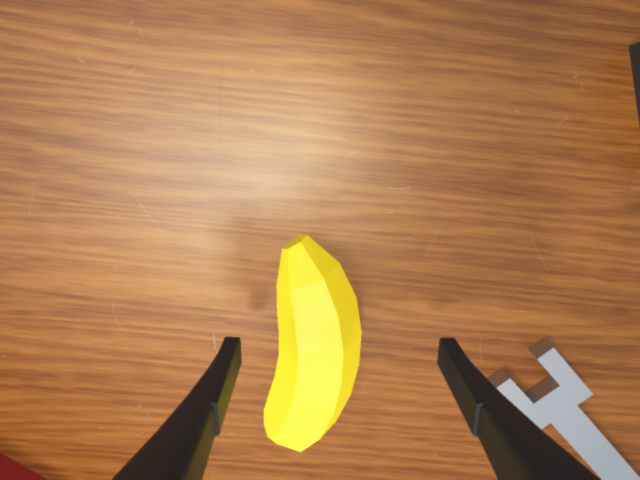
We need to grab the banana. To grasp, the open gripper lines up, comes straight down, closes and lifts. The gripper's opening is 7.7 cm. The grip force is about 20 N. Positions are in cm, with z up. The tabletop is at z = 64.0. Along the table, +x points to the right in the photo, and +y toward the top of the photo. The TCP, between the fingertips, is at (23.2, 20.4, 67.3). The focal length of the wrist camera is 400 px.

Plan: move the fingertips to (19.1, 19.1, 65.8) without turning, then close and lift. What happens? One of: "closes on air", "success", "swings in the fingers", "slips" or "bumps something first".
bumps something first

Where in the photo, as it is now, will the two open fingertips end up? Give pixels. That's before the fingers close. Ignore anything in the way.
(155, 358) and (332, 359)

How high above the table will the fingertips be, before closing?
1.8 cm

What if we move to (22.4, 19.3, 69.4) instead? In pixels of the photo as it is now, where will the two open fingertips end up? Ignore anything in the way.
(209, 411) and (429, 411)

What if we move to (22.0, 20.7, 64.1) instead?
(228, 306) and (393, 307)

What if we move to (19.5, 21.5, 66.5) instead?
(149, 315) and (341, 316)

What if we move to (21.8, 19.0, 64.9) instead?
(222, 347) and (390, 348)
